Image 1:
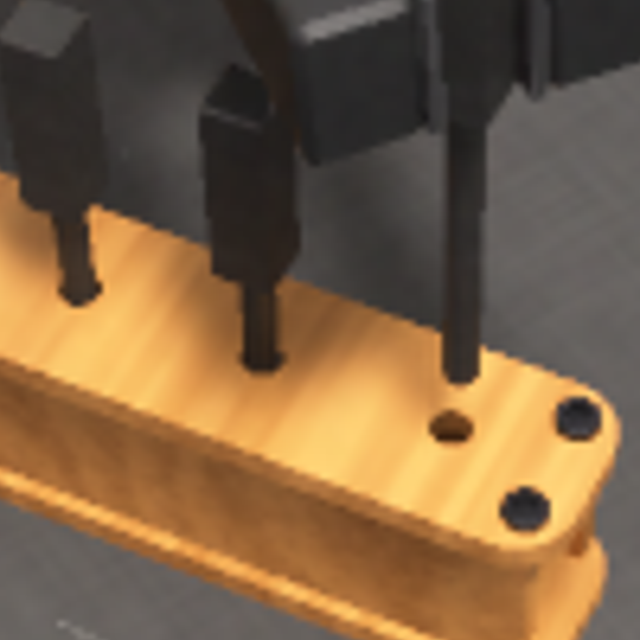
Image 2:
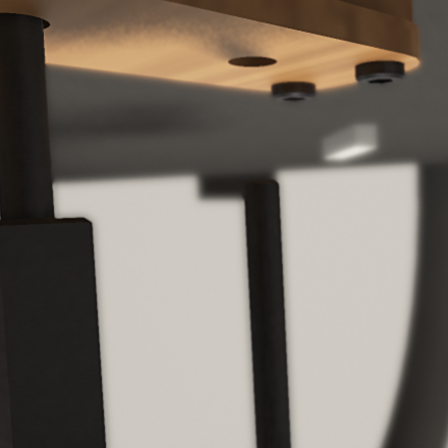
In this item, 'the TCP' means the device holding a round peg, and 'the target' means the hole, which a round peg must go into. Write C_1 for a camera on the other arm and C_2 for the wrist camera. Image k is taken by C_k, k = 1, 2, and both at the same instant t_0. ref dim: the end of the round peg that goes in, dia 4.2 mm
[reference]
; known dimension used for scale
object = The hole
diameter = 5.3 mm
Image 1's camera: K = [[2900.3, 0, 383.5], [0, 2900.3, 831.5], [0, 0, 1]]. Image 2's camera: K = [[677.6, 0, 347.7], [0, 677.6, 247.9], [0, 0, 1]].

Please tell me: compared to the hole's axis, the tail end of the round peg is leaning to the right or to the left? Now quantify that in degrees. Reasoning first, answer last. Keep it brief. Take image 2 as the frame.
Tip at (261, 181)
20 mm back along its center line: (269, 354)
If it were straight, that would be at (269, 354)
The difference has a component of 0.0 px to the right
At about 8.73 px/mm, that's 0.0 / 8.73 = 0.0 mm
Its tail end leans asin(0.0 / 20) = 0° that way
Final answer: 0°

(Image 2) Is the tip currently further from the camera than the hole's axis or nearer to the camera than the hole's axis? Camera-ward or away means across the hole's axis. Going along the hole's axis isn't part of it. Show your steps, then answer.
Image 2: tip at (261, 181), hole at (252, 62)
Image 1: tip at (461, 373), hole at (451, 428)
Let g be the gap along the axis, d the offset away from image 2's camera, and s the offset to the right in image 2
s ≈ 0.3 mm
In image 2 it looks 13.1 mm out along the axis: 0.98 g + 0.21 d = 13.1
In image 1 it looks 6.1 mm out along the axis: 0.63 g - 0.75 d + 0.2 s = 6.1
Solving: g = 12.8 mm, d = 2.7 mm
Final answer: further

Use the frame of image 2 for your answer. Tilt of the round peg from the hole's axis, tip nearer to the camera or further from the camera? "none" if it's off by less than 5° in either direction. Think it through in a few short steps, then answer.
Tip at (261, 181)
20 mm back along its center line: (269, 354)
If it were straight, that would be at (269, 354)
The difference has a component of 0.0 px nearer to the camera
At about 1.8 px/mm, that's 0.0 / 1.8 = 0.0 mm
Its tail end leans asin(0.0 / 20) = 0° that way
Final answer: none

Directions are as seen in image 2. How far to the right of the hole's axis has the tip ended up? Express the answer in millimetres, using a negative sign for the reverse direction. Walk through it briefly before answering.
Tip at (261, 181), hole at (252, 62)
Gap along the axis ≈ 12.8 mm
Pushed straight in, it lands at (255, 67)
Its miss has a component of 3.0 px to the right
Scale that way ≈ 9.11 px/mm
Offset = 3.0 / 9.11 = 0.3 mm
Final answer: 0.3
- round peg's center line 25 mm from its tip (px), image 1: (464, 220)
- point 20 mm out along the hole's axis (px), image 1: (453, 315)
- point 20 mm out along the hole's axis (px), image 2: (261, 245)
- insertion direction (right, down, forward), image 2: [-0.04, -1.00, -0.06]
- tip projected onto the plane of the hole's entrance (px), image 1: (459, 444)

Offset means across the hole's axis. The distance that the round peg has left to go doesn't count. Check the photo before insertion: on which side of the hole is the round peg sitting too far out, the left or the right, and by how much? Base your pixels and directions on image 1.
The right, 1.0 mm

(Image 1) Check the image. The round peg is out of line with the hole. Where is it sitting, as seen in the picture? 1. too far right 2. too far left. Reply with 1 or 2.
1
